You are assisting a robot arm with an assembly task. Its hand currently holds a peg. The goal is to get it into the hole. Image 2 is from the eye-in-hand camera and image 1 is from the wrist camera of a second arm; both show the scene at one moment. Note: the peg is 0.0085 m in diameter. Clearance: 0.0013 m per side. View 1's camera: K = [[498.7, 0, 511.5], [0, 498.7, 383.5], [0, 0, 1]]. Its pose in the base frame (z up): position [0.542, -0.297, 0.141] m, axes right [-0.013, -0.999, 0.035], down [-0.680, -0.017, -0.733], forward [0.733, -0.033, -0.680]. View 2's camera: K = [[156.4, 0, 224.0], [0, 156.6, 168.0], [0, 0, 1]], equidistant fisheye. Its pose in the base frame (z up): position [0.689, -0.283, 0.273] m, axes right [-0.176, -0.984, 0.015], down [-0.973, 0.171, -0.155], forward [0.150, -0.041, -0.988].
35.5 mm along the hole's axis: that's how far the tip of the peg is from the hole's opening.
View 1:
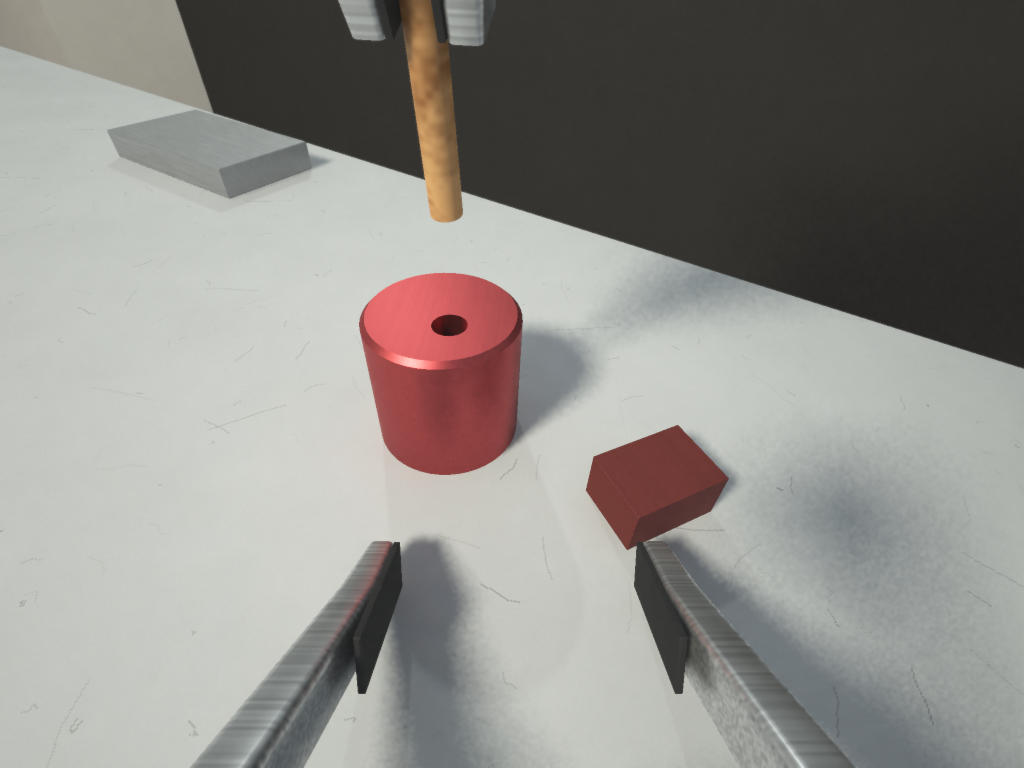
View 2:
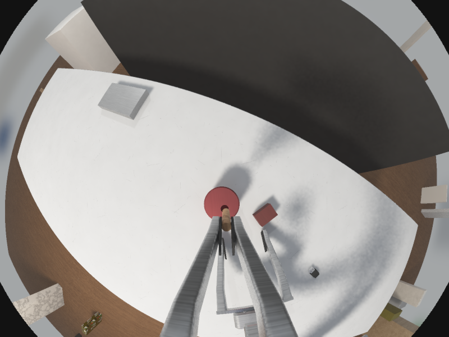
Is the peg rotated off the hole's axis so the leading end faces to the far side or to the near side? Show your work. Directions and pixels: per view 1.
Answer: If it were straight, the peg would be seen about 66° from end-on
It's seen about 58° from end-on
Its back end leans 66 - 58 = 8° to the near side, so its leading end points to the far side
=> Far side

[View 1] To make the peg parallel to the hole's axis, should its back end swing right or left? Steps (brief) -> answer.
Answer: Leading end at [446, 213]
30 mm back along its center line: [431, 85]
If it were straight, that would be at [439, 79]
The difference has a component of 7.8 px left
At about 4.73 px/mm, that's 7.8 / 4.73 = 1.6 mm
Its back end leans asin(1.6 / 30) = 3° that way, so its leading end points right
=> Right

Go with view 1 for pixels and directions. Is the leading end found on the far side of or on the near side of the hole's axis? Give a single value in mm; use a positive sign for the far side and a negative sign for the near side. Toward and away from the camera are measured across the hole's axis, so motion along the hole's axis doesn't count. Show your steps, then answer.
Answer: Leading end at [446, 213], hole at [449, 325]
Gap along the axis ≈ 35.5 mm
Pushed straight in, it lands at [452, 325]
Its miss has a component of 0.4 px to the near side
Scale that way ≈ 1.94 px/mm
Offset = 0.4 / 1.94 = 0.2 mm
=> -0.2
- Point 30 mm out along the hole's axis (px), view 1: [443, 233]
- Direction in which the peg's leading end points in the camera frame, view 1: [0.00, 0.63, 0.78]
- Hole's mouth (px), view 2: [224, 208]
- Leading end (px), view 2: [225, 211]
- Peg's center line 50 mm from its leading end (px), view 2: [226, 226]
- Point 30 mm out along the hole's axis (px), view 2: [225, 211]
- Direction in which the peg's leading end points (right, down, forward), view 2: [0.00, 0.01, 1.00]
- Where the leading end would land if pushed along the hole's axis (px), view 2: [225, 208]

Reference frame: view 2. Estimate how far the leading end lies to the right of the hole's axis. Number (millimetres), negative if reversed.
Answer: +1.1
